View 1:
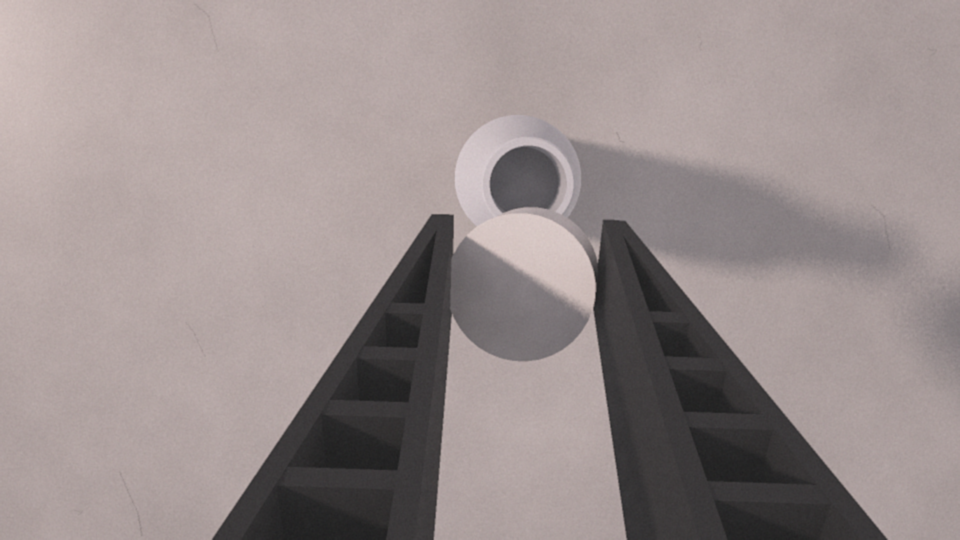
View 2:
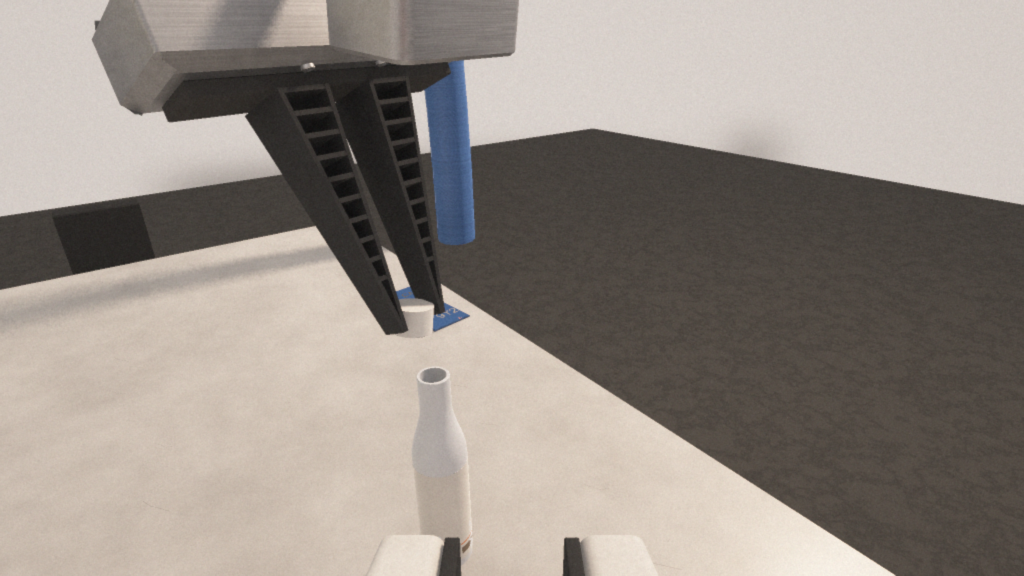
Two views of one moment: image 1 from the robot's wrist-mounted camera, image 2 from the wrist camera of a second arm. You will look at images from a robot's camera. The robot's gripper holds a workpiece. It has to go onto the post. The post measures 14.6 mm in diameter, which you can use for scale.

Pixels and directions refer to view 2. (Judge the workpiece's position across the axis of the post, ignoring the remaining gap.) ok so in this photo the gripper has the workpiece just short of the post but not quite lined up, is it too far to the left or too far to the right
too far to the left

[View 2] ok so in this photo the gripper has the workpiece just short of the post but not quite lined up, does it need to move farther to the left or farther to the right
farther to the right

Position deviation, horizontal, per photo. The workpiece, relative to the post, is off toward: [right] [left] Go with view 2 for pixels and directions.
Left

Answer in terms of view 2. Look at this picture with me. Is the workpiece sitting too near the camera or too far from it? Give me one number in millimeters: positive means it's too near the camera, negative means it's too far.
-8.8 mm

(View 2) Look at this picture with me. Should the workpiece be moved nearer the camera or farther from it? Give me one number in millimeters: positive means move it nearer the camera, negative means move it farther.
+8.8 mm

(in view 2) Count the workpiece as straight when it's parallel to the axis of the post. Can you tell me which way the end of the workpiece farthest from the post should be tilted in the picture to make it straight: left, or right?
Left

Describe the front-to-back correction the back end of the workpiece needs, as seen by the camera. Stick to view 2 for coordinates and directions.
Leaning toward the camera
